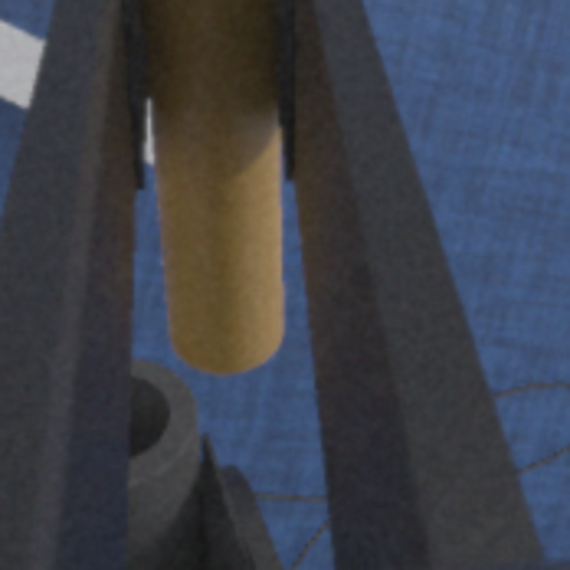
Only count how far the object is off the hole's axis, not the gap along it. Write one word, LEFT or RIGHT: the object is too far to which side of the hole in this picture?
RIGHT
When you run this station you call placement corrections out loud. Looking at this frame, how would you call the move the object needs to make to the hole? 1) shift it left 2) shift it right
1
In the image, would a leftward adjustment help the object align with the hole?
Yes
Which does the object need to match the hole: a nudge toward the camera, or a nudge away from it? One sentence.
It needs a nudge away from the camera.
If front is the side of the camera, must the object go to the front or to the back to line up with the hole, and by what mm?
To the back, 5.1 mm.
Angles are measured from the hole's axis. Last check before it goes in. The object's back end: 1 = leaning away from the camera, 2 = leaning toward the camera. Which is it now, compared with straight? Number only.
2
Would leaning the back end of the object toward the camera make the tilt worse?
Yes
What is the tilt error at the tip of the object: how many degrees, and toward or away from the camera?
2° away from the camera
